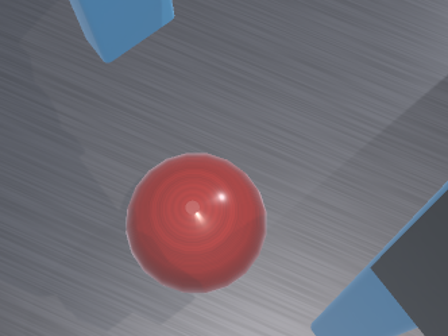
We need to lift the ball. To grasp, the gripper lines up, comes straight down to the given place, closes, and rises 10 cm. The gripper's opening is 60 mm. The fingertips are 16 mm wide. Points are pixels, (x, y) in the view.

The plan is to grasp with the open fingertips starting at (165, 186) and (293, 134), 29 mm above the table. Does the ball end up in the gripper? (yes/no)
no
